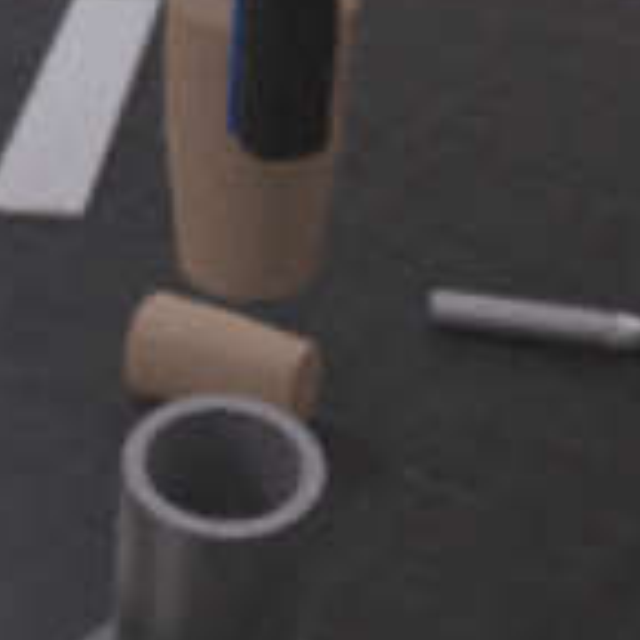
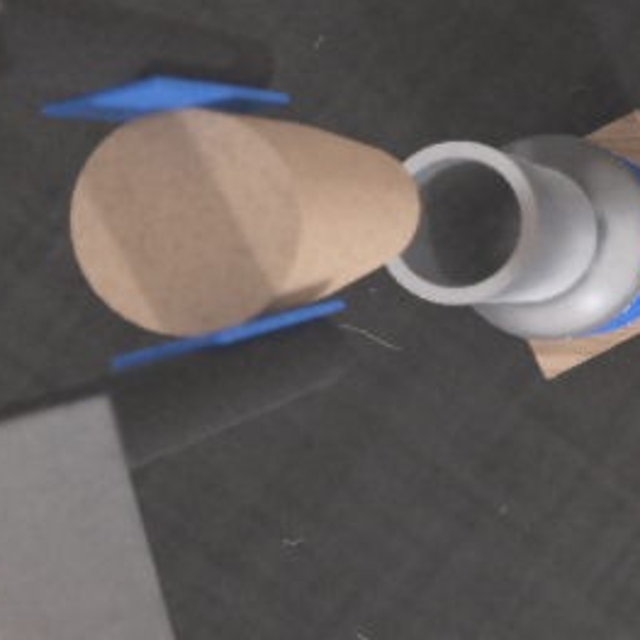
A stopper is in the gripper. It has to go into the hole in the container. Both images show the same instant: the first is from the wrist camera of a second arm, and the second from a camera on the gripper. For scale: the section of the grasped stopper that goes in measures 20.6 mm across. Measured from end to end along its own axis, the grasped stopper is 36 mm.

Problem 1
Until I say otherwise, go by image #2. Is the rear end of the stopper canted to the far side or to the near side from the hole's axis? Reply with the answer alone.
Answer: near side
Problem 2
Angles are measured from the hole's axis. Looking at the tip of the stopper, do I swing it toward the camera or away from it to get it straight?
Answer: Toward
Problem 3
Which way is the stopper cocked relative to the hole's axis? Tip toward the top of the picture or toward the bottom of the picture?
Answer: up
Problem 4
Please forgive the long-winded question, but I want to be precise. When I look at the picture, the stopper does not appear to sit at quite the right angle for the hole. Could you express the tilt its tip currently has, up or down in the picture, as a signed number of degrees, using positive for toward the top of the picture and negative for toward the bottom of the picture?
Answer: +6°
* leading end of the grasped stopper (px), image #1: x=247, y=263
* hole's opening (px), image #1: x=224, y=463
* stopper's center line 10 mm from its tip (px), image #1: x=251, y=191
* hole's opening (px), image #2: x=456, y=222
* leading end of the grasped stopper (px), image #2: x=356, y=207
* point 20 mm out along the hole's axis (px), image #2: x=402, y=214
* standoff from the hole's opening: 33.0 mm
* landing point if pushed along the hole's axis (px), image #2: x=455, y=222
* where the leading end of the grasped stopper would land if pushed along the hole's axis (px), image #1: x=225, y=463
